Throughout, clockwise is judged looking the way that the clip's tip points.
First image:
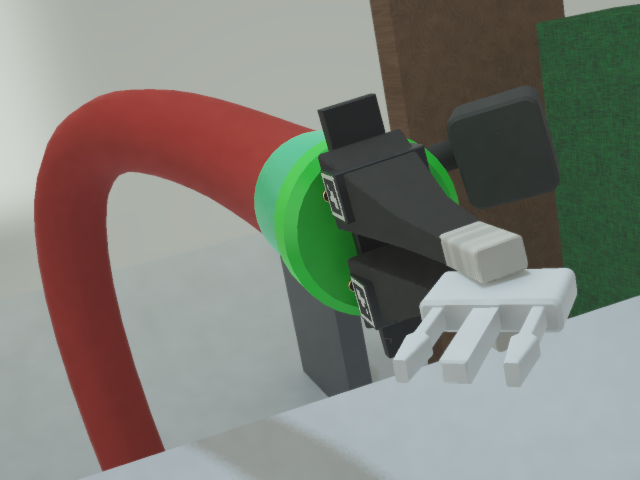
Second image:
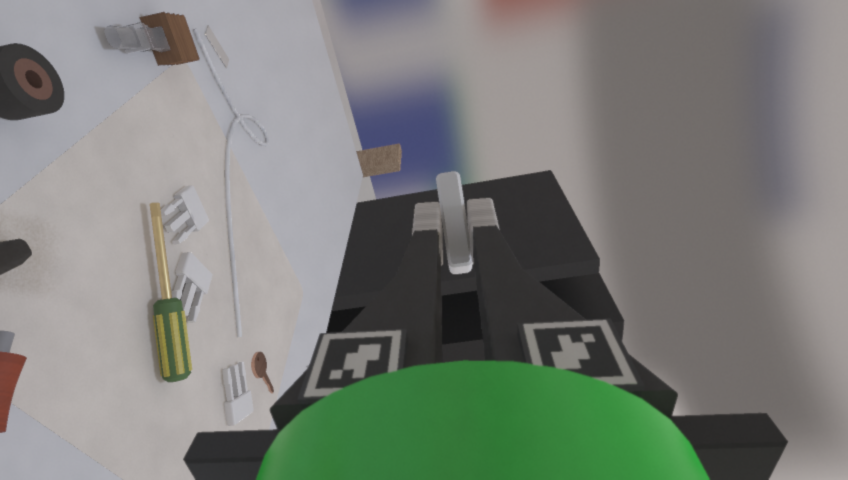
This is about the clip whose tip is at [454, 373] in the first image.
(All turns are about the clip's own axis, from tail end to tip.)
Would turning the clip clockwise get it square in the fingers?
Yes
